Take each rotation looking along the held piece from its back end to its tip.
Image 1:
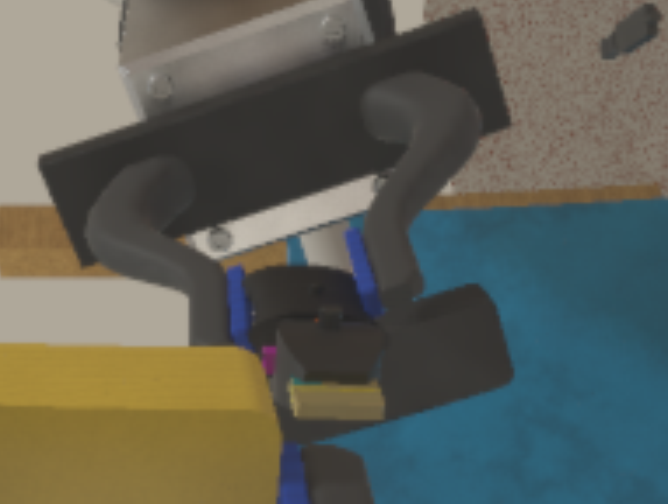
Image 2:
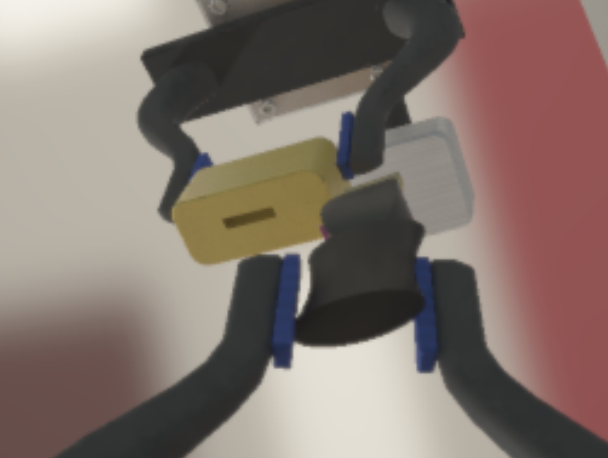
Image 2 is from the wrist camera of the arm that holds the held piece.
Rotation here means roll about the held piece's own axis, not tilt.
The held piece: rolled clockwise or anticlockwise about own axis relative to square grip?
anticlockwise
